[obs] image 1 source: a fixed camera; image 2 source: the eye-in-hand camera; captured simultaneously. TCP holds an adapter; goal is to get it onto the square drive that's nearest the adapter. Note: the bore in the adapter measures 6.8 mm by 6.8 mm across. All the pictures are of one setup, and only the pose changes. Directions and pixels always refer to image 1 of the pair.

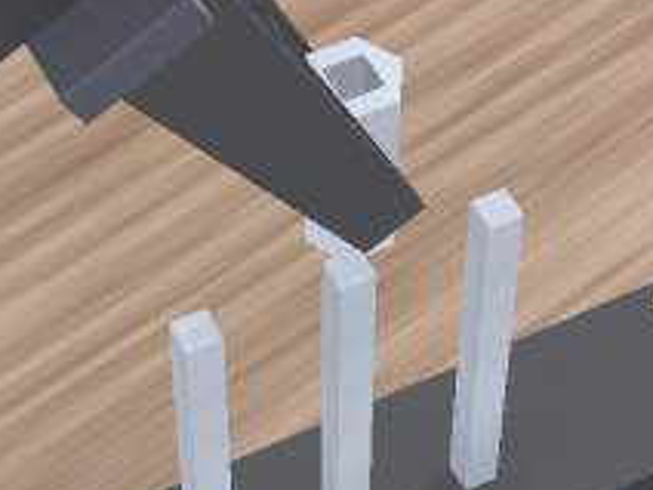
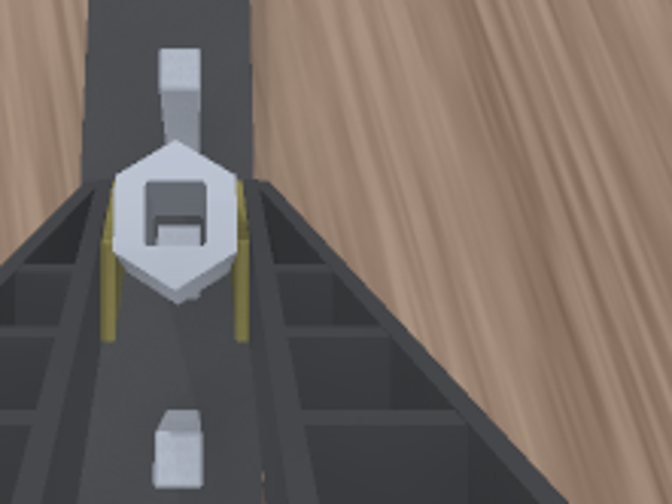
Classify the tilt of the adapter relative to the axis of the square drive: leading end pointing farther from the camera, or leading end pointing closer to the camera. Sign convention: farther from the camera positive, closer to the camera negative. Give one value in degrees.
0.0
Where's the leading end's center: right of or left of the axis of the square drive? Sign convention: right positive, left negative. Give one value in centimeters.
0.0
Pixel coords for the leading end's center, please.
(350,223)
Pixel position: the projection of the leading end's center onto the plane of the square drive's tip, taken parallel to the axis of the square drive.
(349,266)
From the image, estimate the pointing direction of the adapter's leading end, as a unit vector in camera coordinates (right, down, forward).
[-0.05, 0.55, 0.83]

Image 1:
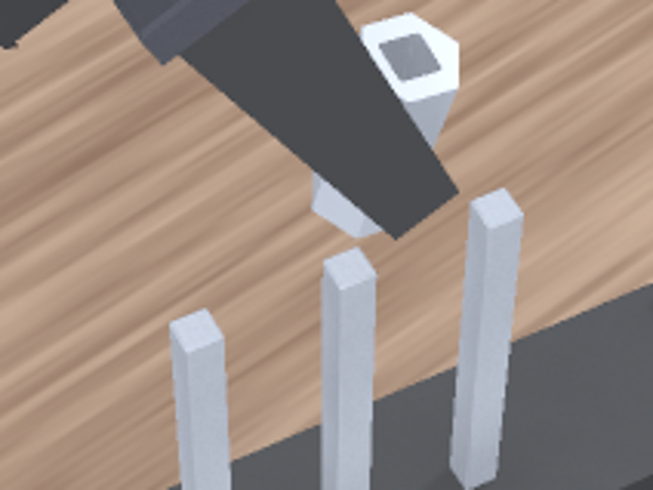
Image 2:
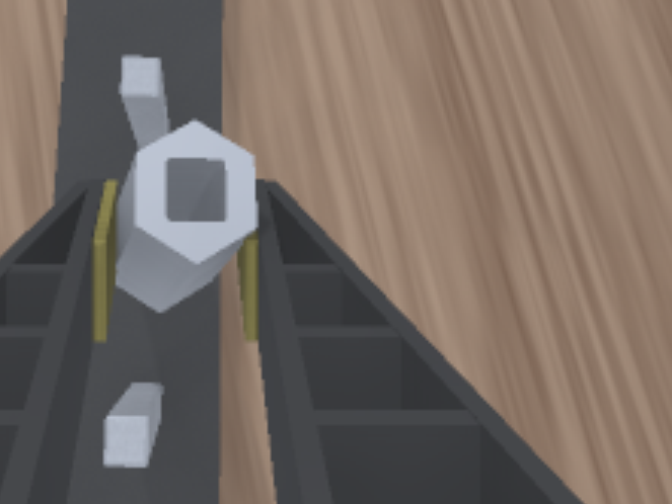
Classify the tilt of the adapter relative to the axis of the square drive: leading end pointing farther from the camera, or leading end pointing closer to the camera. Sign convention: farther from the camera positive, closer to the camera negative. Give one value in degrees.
3.0
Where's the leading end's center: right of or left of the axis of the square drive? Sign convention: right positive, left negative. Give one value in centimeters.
0.1
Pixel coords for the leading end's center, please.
(357,196)
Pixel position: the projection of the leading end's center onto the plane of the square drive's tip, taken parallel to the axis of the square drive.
(355,291)
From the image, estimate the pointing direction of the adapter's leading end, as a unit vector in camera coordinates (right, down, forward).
[-0.25, 0.49, 0.83]

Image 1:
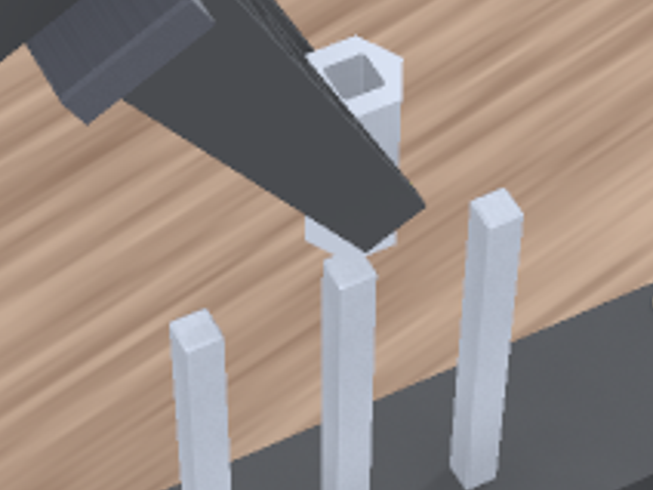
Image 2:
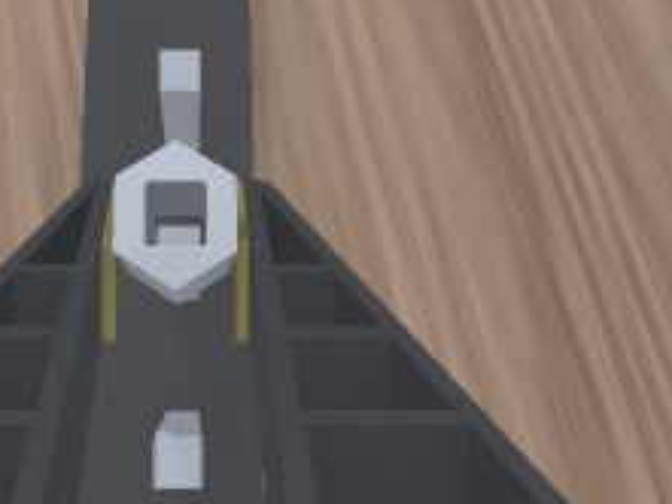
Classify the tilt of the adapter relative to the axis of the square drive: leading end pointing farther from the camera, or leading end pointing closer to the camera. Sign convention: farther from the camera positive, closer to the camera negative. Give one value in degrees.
0.0
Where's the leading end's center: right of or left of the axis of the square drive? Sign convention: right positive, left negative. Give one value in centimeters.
0.0
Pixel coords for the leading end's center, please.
(351,223)
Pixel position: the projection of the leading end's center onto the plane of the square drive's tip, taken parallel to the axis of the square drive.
(350,266)
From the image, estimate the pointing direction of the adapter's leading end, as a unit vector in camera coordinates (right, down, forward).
[-0.05, 0.55, 0.83]

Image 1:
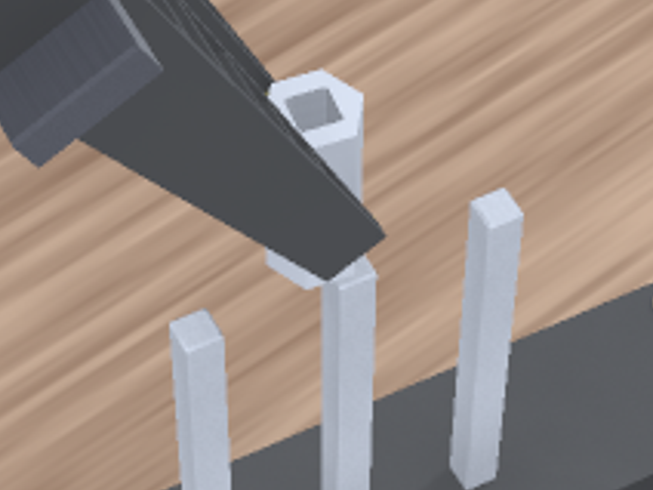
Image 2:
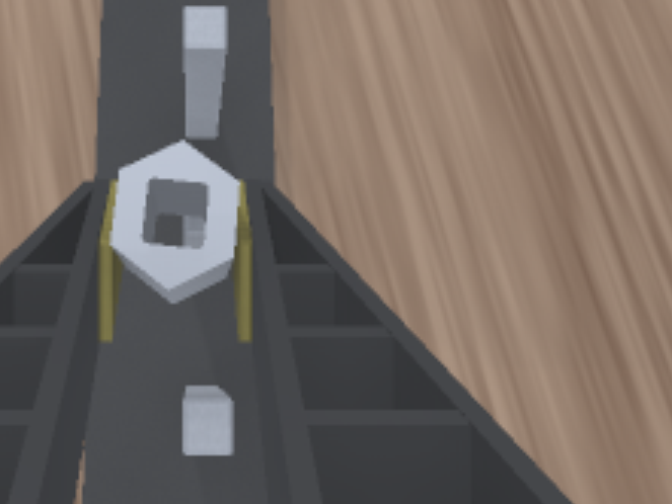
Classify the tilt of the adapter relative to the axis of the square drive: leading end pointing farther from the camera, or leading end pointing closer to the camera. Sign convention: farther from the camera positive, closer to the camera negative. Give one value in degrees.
0.0
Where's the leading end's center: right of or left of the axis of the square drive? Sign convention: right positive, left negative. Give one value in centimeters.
-0.6
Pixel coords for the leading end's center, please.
(313,251)
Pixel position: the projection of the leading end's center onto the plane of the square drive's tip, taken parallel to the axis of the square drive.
(313,258)
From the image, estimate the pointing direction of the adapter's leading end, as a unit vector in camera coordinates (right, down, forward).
[-0.05, 0.55, 0.83]
